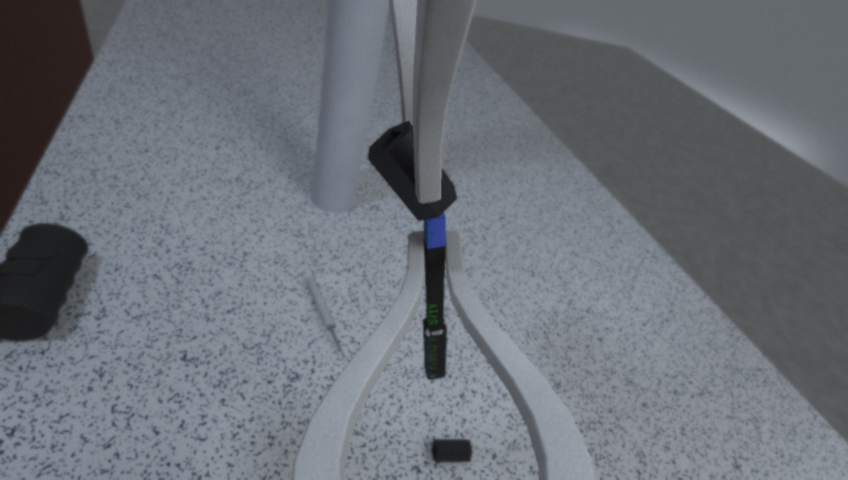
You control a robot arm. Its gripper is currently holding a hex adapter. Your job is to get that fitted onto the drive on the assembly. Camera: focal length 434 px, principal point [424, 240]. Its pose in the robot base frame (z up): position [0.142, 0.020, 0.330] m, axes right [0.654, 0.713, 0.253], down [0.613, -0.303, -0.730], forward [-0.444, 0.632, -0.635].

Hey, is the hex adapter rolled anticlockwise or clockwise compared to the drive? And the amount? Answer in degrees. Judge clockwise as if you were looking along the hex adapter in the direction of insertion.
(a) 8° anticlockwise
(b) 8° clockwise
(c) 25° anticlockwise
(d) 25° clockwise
c

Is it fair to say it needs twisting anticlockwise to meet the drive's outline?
No

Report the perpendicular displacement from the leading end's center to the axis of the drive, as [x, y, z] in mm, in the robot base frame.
[-3.1, 1.8, 0.0]

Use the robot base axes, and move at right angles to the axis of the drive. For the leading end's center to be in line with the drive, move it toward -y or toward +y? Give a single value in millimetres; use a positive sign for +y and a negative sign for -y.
2

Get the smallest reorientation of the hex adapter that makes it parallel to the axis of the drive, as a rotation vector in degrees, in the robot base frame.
[-20, 26, 4]

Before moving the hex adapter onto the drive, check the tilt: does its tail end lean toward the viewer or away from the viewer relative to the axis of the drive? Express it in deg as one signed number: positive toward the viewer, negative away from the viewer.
-6

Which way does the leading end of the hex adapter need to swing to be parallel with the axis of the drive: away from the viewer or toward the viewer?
away

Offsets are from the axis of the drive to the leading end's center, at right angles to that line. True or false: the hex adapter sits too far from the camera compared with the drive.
False

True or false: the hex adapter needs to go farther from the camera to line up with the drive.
True

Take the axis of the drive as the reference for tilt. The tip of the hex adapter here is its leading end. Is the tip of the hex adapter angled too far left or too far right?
Too far right

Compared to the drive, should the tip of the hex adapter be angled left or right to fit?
Left.
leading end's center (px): [436, 203]
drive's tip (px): [434, 213]
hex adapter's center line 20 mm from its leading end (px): [398, 153]
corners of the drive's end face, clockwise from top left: [422, 208], [441, 205], [446, 218], [426, 221]
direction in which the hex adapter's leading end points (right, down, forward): [0.55, 0.66, 0.52]
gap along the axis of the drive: 7 mm
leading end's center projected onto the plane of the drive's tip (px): [436, 220]
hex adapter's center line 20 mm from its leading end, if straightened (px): [437, 147]
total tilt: 33°
